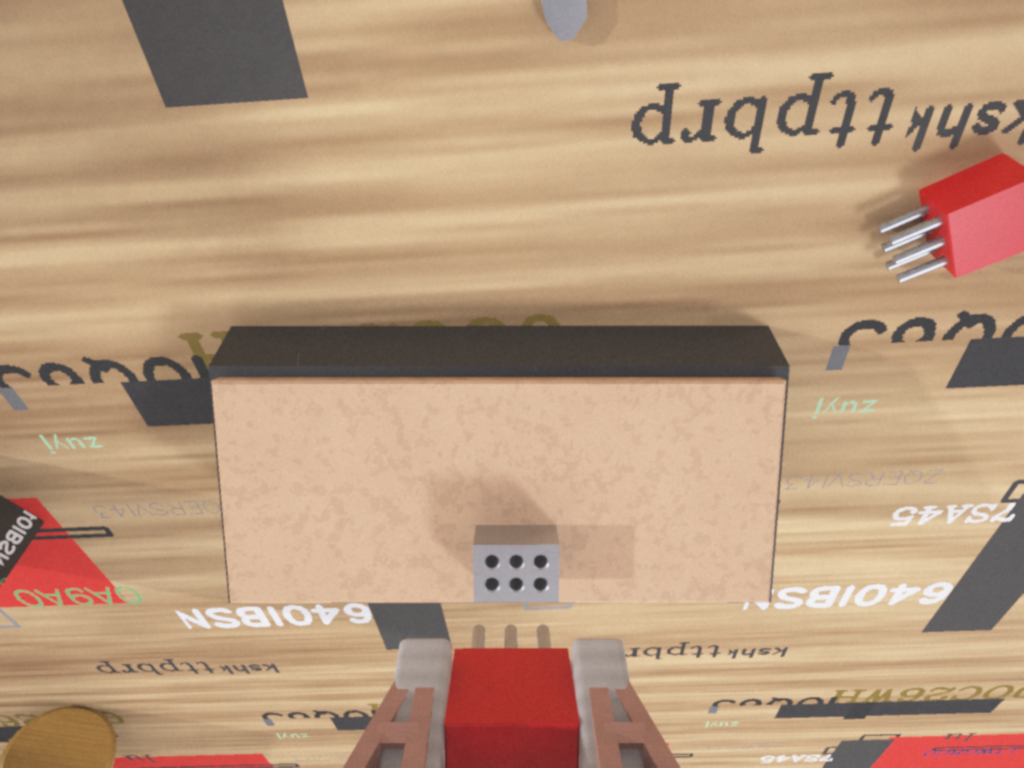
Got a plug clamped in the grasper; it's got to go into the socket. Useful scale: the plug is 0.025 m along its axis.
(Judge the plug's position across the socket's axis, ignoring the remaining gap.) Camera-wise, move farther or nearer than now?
Farther
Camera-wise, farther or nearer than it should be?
Nearer
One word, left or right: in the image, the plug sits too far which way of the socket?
left
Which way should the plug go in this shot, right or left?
It should go right.
